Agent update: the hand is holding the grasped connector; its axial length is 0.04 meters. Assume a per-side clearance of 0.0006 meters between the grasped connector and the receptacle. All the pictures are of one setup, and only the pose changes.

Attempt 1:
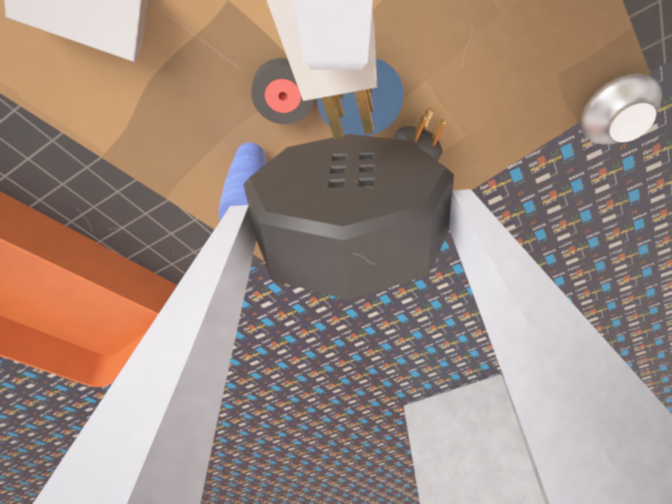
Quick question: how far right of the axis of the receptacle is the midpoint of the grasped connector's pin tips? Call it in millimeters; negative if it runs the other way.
1.3
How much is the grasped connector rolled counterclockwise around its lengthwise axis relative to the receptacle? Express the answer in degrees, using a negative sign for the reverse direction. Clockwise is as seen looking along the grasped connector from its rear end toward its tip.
-2
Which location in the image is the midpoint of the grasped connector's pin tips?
(353, 112)
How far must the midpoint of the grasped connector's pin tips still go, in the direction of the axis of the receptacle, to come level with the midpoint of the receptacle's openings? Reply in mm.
14.1 mm

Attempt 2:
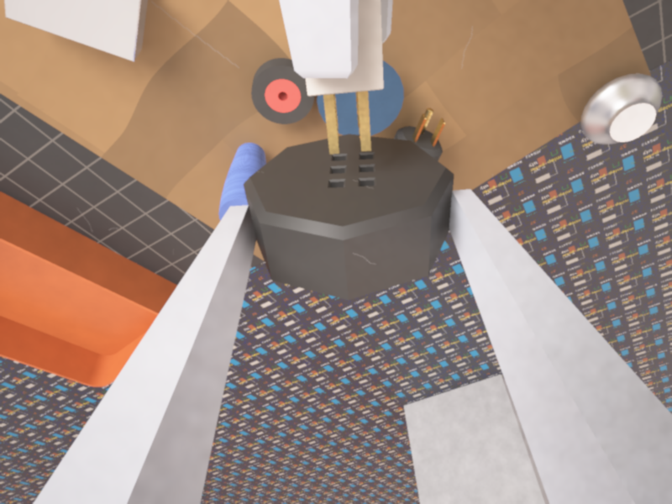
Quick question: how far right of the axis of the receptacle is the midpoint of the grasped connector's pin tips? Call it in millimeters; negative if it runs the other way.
-0.4
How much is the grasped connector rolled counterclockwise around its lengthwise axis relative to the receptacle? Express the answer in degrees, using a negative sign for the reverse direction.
3
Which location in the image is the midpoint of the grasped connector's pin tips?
(349, 138)
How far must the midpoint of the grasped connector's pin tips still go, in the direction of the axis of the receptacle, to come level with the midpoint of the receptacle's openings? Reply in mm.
9.0 mm

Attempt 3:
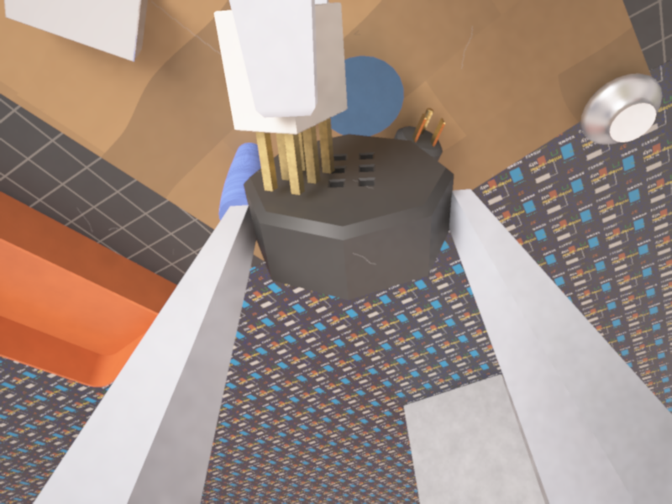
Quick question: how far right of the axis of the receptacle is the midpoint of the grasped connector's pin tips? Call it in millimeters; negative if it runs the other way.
-14.1
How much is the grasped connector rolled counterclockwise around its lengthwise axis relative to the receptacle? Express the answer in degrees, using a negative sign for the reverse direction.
-24
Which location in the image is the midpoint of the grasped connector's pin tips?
(301, 179)
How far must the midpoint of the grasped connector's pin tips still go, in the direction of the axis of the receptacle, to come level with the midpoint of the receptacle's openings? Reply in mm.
1.5 mm

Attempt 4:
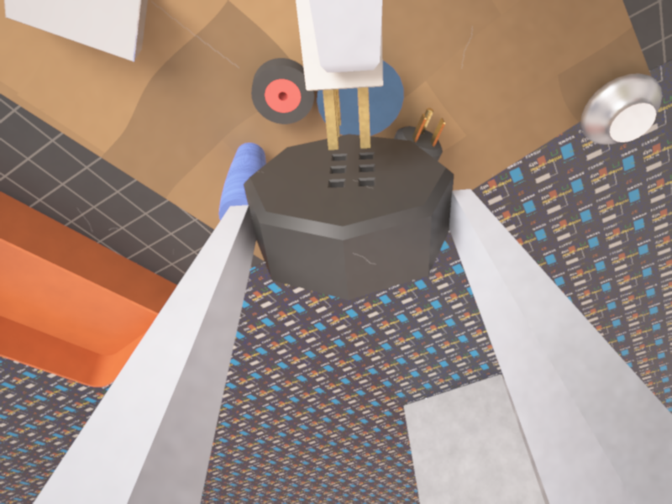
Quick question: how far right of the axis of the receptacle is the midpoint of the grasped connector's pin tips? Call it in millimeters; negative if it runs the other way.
0.0
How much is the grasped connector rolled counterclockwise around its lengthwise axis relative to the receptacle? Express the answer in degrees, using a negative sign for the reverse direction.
0
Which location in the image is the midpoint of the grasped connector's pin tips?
(350, 134)
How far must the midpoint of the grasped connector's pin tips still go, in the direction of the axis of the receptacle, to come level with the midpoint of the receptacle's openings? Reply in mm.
10.0 mm

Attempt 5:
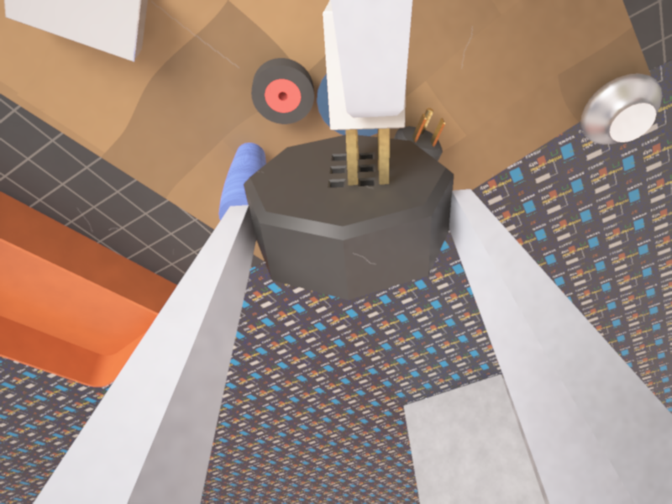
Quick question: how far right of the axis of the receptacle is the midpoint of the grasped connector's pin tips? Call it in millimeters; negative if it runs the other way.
4.3
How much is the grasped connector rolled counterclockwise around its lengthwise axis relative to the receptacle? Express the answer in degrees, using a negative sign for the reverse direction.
0
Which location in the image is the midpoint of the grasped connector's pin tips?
(368, 169)
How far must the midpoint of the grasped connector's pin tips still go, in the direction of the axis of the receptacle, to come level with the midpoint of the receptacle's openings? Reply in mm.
0.6 mm

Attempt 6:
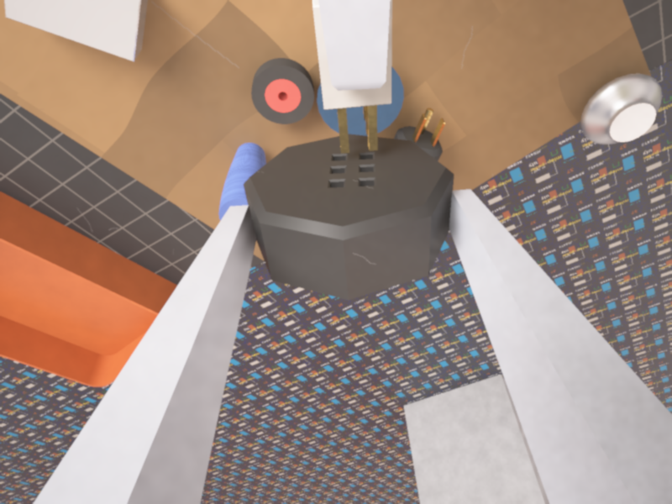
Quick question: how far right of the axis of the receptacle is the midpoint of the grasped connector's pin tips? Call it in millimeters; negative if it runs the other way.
1.8
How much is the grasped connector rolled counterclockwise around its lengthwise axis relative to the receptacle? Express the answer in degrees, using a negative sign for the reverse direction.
5
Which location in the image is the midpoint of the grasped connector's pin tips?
(356, 133)
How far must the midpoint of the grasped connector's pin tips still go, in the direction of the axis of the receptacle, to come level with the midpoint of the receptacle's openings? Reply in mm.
4.5 mm

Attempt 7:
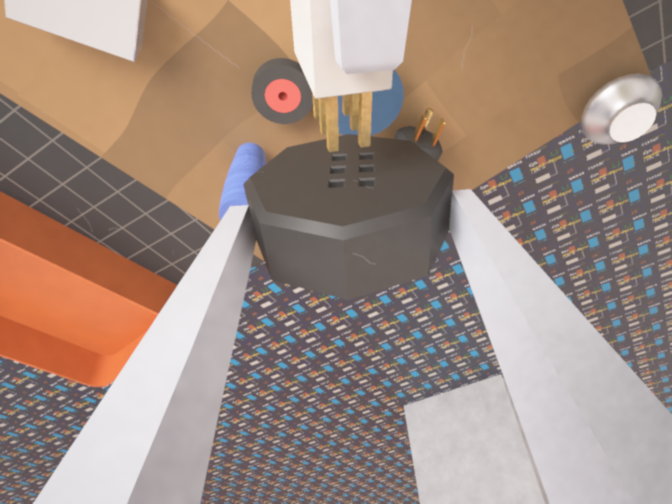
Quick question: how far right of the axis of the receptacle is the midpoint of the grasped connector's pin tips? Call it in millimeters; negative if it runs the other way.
-2.4
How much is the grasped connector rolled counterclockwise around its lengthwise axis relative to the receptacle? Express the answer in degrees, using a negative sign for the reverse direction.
16
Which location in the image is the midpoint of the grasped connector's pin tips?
(340, 130)
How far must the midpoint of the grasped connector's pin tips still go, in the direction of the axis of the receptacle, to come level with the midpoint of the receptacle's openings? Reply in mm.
12.1 mm
